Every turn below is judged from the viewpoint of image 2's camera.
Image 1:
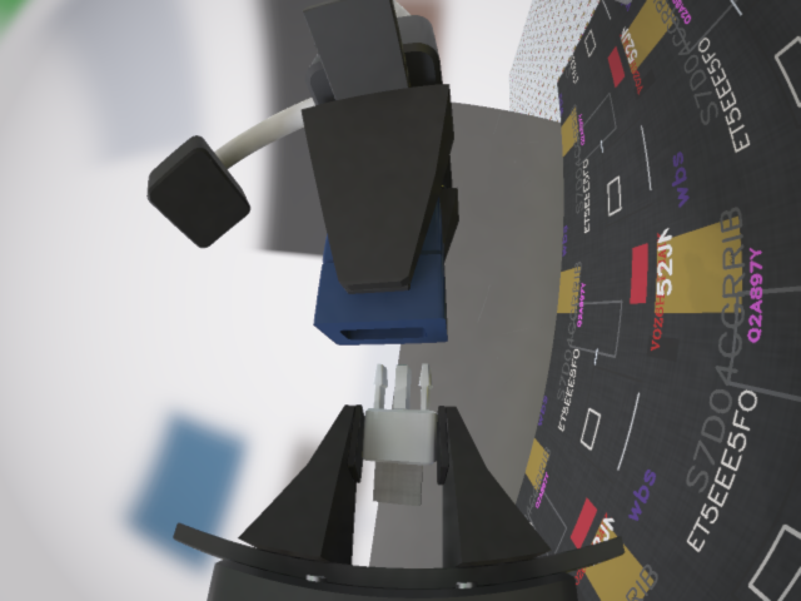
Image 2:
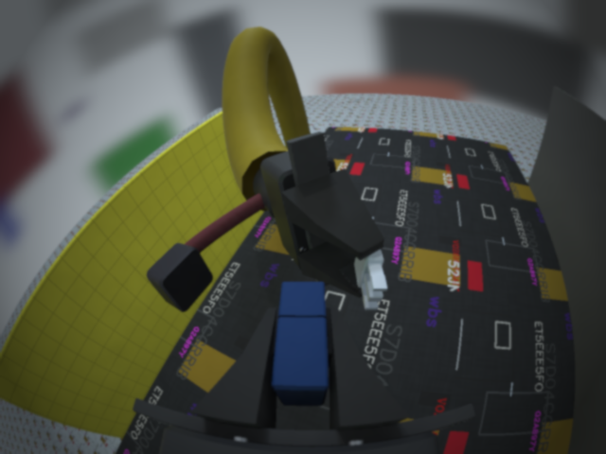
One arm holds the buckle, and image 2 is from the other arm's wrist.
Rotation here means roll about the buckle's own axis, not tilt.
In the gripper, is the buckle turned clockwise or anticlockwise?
clockwise

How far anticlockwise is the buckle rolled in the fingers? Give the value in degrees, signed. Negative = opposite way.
-12
